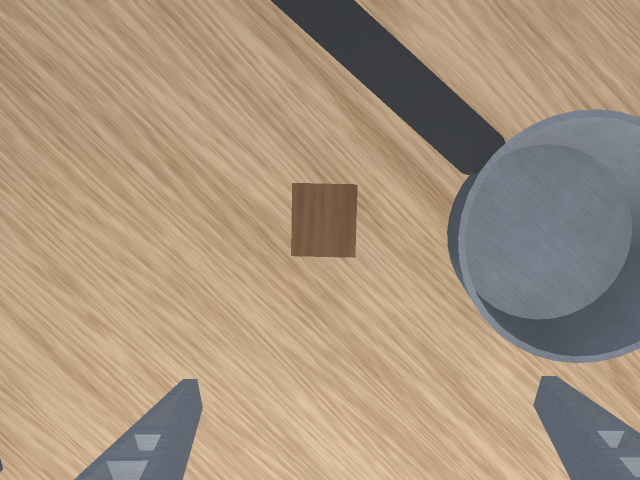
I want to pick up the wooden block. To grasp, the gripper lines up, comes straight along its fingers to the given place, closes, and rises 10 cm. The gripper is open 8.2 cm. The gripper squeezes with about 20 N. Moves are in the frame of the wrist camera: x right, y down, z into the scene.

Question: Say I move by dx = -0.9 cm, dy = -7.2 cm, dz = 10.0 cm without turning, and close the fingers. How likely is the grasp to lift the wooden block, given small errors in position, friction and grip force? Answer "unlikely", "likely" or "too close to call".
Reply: too close to call

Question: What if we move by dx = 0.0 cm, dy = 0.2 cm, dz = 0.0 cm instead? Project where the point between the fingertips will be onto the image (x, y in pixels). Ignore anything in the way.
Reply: (367, 401)

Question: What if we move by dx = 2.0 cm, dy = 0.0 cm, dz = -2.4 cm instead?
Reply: (492, 441)
